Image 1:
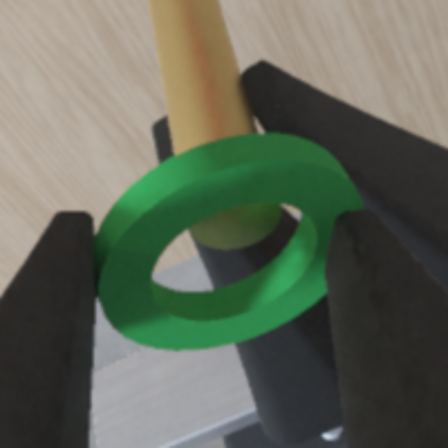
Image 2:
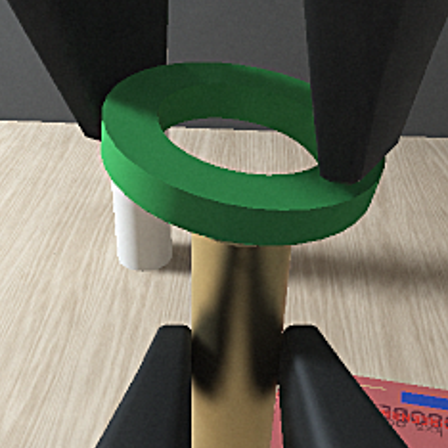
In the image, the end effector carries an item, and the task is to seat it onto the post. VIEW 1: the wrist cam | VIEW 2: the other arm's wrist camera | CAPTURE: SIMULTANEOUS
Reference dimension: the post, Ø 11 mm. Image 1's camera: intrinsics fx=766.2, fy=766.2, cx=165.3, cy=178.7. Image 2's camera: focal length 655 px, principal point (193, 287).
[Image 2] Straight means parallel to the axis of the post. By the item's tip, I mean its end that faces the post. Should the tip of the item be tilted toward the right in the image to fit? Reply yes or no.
yes

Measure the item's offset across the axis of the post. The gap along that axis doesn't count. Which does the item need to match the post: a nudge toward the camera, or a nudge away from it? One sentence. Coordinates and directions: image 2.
It needs a nudge toward the camera.

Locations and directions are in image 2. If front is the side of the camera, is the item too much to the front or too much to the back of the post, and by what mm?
Too much to the back, 3.4 mm.

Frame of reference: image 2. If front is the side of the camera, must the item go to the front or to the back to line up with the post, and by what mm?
To the front, 3.4 mm.

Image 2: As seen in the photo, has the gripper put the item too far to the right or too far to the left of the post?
It has put it too far to the left.

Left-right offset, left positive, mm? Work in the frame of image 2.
0.8 mm

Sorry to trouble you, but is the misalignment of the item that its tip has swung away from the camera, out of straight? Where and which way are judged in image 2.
Yes

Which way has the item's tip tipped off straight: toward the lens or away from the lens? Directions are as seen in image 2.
Away from the lens, by 5.4°.
